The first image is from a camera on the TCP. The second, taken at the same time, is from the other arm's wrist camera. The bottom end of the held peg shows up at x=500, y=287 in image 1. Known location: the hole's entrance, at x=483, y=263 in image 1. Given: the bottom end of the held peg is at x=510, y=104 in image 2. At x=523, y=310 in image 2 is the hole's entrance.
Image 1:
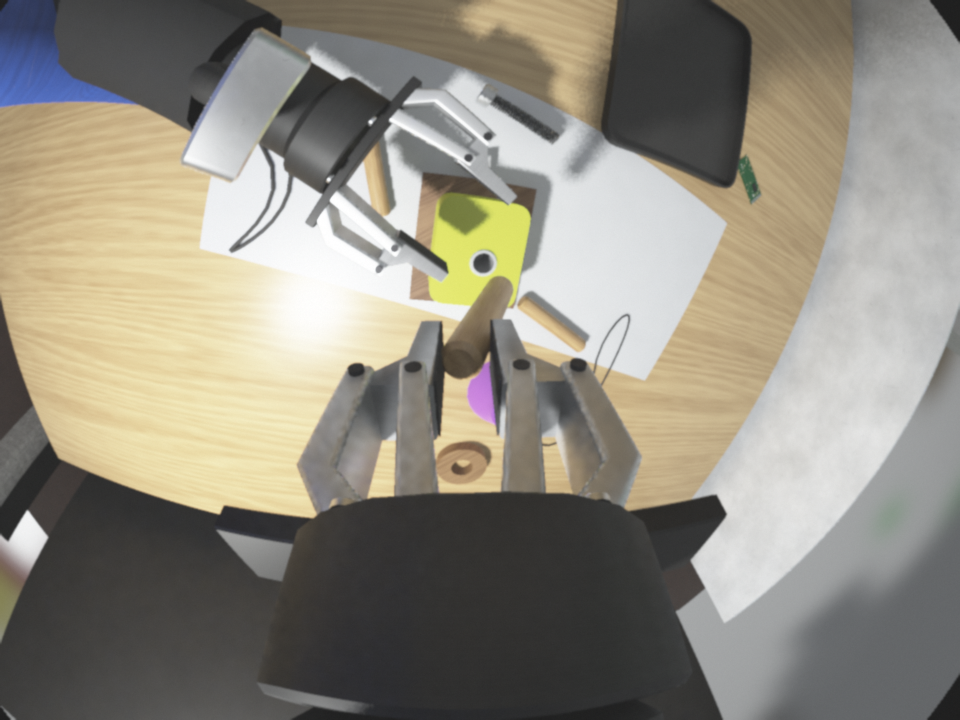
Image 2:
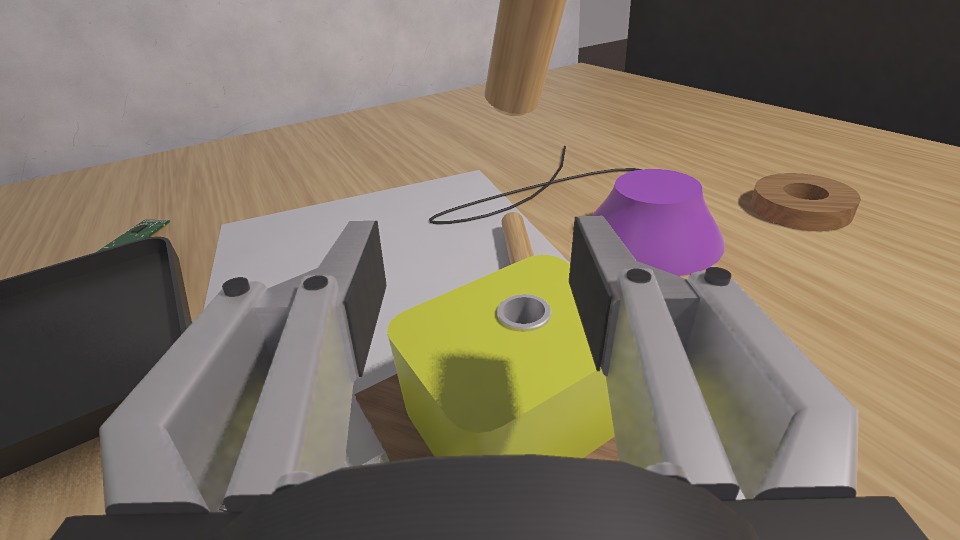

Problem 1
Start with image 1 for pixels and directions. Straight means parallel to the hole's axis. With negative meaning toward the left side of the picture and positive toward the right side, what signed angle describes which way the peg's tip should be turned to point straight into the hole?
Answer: -21°

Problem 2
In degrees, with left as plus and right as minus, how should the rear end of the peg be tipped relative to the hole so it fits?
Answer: -21°

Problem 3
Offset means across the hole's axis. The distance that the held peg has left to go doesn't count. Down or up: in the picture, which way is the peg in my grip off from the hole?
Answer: up

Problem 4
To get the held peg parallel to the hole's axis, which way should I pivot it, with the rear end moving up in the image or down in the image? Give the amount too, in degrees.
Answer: Down, 1 degree
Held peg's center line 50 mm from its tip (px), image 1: x=480, y=325
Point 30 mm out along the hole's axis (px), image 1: x=491, y=275
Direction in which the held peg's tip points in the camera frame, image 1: [0.23, -0.46, 0.86]
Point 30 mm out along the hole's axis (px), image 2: x=521, y=237
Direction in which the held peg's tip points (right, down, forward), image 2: [-0.15, 0.63, 0.76]
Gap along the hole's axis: 73.7 mm
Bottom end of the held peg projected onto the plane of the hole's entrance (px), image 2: x=519, y=322
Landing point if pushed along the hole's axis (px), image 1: x=478, y=255
